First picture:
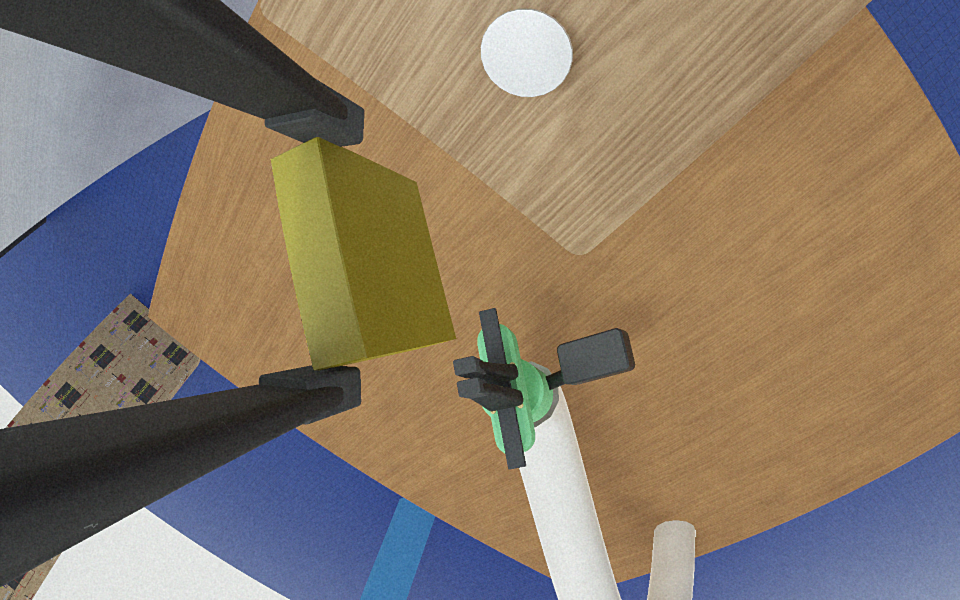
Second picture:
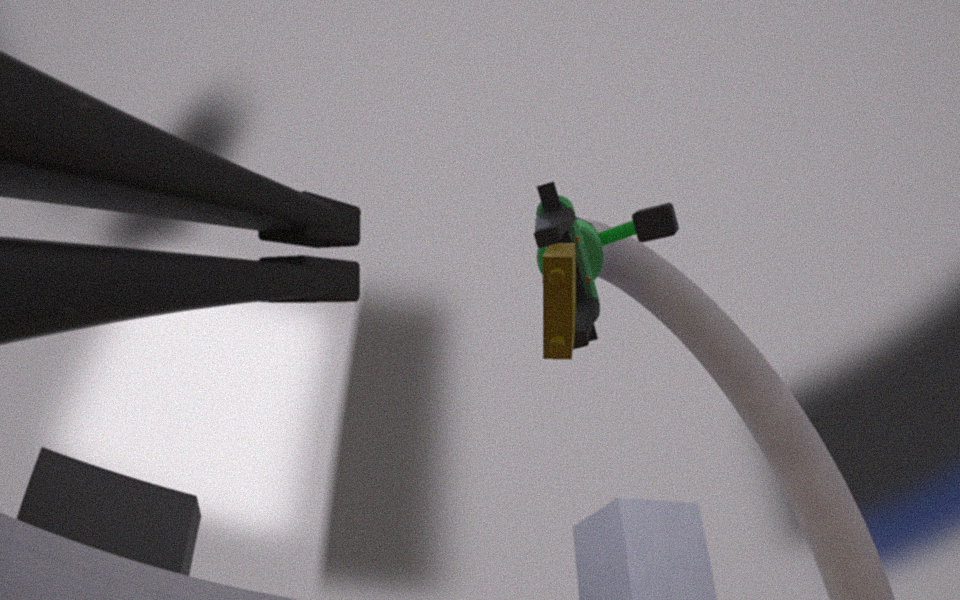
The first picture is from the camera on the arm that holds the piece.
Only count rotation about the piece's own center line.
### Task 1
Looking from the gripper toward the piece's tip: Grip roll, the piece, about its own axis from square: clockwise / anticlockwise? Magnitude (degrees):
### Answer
15° anticlockwise
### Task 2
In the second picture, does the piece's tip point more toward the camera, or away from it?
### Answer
toward
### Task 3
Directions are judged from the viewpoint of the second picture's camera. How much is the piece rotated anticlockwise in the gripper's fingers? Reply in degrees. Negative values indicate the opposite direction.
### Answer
-15
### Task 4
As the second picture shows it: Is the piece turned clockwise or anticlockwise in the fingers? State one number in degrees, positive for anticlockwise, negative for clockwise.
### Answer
-15
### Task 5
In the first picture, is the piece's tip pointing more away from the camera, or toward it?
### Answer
away
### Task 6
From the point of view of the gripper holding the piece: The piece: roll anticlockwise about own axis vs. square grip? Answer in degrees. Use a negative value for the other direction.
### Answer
15
